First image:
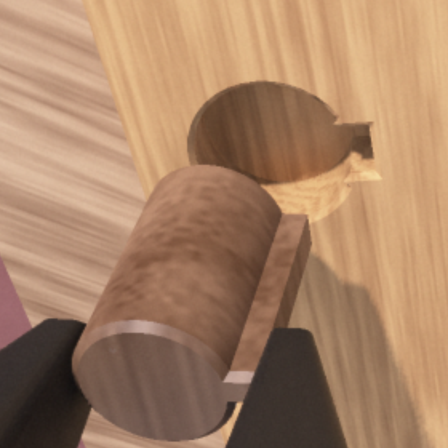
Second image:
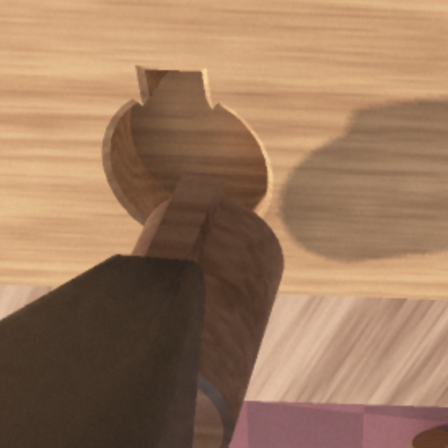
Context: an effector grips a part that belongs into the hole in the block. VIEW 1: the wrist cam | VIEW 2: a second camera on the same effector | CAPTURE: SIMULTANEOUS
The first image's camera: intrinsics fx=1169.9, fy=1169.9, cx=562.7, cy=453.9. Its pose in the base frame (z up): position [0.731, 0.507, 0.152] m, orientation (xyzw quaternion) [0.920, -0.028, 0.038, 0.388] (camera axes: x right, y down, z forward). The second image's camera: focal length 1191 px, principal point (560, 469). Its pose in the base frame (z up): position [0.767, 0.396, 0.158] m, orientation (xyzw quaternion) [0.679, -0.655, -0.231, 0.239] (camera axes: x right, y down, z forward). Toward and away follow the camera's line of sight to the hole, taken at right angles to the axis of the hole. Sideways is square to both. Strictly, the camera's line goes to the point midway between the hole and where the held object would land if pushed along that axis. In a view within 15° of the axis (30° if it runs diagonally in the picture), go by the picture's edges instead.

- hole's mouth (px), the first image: (273, 157)
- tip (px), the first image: (219, 221)
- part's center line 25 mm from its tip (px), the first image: (161, 366)
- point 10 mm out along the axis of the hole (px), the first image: (265, 207)
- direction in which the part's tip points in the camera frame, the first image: [0.02, -0.71, 0.71]
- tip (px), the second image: (215, 249)
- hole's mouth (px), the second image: (188, 171)
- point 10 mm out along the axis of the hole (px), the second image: (165, 211)
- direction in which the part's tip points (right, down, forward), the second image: [0.02, -0.71, 0.71]
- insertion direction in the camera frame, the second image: [0.00, -0.63, 0.78]
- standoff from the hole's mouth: 6.6 mm
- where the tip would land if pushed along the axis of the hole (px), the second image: (228, 222)
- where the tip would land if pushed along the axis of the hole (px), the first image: (226, 189)

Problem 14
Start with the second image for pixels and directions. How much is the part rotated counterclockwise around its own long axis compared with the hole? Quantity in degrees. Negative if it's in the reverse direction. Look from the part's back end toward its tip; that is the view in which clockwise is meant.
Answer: -3

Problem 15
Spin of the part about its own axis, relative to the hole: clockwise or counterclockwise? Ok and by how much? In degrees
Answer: clockwise, 3 degrees

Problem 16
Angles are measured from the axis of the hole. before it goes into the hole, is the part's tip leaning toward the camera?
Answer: yes

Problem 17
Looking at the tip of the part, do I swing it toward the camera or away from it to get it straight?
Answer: Away

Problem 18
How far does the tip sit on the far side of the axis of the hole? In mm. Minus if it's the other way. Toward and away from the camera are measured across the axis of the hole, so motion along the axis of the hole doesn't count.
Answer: 3.4

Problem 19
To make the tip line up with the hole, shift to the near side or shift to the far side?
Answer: near side
